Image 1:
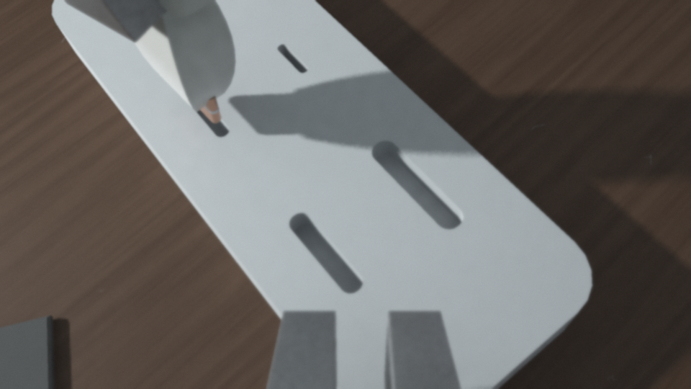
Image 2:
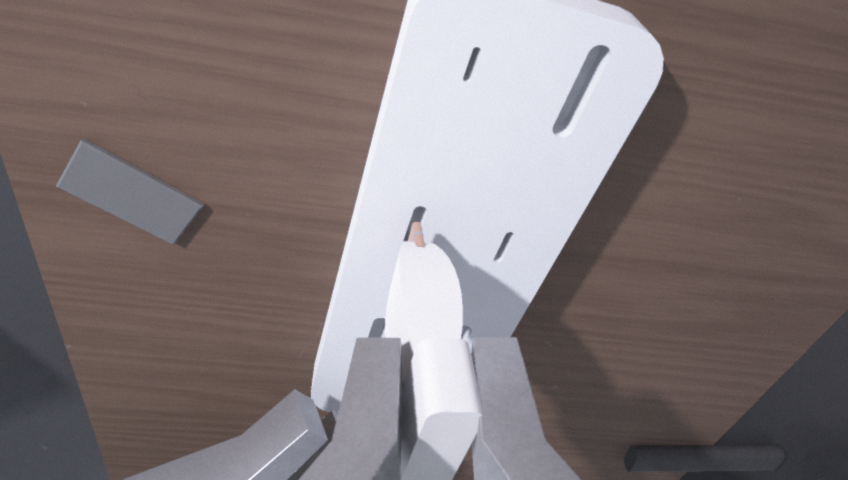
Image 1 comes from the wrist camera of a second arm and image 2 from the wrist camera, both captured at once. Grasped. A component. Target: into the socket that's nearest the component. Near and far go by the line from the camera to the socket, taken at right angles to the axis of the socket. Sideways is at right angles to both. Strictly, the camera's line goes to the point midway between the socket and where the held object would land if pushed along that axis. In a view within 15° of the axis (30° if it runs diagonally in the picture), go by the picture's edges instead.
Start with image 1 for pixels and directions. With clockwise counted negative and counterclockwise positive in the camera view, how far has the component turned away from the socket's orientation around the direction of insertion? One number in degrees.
+4.1°

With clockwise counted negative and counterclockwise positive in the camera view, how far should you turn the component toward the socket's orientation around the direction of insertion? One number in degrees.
-4.1°

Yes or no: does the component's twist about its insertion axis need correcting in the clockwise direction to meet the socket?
Yes

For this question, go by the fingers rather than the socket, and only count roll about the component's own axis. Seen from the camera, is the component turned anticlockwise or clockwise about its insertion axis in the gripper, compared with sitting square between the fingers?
Clockwise

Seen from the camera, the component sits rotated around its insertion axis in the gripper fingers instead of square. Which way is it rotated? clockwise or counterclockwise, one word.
clockwise

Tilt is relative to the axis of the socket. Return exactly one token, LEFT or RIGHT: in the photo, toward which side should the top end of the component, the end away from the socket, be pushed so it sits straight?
LEFT

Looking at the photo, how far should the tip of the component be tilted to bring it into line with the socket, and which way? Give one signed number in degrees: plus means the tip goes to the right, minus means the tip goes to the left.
4.5°

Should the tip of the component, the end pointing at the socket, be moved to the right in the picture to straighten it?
Yes
